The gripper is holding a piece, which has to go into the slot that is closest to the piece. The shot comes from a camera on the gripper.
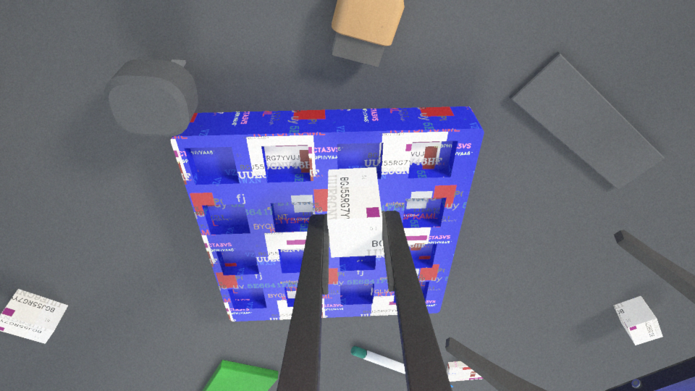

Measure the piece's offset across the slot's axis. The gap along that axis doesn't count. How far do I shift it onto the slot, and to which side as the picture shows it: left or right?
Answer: 4.8 mm to the right
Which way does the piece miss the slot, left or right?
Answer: left
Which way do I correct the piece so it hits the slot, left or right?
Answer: right
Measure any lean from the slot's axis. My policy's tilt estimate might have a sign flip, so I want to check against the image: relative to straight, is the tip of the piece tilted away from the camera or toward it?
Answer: The tip is tilted away from the camera.
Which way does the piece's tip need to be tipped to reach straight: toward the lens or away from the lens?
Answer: Toward the lens, by 2°.
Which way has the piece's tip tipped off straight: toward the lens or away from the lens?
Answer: Away from the lens, by 2°.
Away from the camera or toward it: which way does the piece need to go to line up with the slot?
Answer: away
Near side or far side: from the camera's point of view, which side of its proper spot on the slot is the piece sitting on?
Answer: Near side
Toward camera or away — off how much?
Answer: 1.7 mm toward the camera.
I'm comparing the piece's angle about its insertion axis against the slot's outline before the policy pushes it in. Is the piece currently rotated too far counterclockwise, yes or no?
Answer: Yes.
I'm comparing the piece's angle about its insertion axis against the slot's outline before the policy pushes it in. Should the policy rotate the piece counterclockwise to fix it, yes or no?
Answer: No.
